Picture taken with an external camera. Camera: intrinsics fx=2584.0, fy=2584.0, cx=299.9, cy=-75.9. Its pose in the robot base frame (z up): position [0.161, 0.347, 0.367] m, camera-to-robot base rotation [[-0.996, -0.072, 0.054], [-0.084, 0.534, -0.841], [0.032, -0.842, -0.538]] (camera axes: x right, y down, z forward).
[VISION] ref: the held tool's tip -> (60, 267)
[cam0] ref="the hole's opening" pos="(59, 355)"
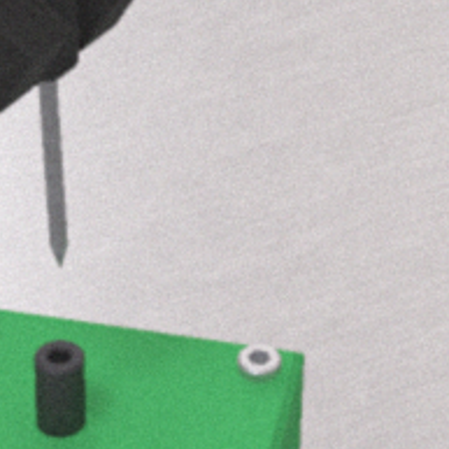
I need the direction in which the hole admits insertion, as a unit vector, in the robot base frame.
[0.00, 0.00, -1.00]

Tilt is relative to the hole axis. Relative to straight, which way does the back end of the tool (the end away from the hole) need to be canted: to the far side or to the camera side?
Camera side

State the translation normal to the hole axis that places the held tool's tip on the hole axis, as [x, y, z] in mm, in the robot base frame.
[0.5, -0.6, 0.0]

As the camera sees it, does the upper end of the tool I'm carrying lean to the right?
No

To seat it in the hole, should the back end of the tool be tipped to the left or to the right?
right

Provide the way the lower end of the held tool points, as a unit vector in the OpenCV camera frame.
[0.01, 0.88, 0.48]

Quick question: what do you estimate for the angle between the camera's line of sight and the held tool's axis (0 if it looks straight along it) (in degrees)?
54°

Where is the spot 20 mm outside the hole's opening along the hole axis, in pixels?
(56, 237)

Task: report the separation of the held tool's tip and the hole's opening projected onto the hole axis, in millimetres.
16 mm

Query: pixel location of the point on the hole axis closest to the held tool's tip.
(57, 263)

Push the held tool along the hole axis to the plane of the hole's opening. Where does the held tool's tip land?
(62, 358)
